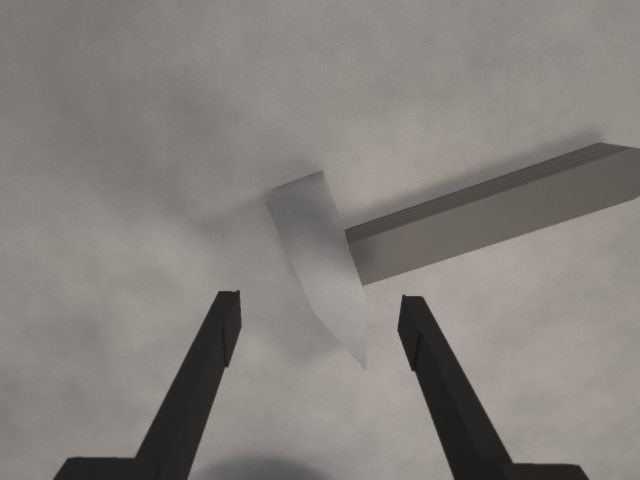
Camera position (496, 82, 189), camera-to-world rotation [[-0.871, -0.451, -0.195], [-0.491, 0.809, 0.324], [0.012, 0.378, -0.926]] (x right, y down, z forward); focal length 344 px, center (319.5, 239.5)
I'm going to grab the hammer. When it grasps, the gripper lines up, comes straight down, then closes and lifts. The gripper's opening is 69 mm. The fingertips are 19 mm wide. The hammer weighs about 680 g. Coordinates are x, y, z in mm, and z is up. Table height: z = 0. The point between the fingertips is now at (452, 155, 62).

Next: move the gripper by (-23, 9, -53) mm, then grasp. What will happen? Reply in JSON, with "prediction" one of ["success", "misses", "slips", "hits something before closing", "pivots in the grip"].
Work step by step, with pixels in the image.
Open fingertips: (287, 285) and (402, 288)
Their height above the table: 9 mm
Way in: clear.
The fingers overlap it by 21 mm from their tips.
Width at the pads: 34 mm
Once gripped, the pads press on it about 10° from head-on.
Weight: about 680 g
Center of mass: (338, 258), 21 mm horizontally from the middle of where it's gripped
The pads can hold that.
Answer: {"prediction": "success"}

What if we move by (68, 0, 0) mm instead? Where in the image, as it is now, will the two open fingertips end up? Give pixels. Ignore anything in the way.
(82, 237) and (258, 242)

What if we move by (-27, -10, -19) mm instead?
(307, 294) and (447, 298)
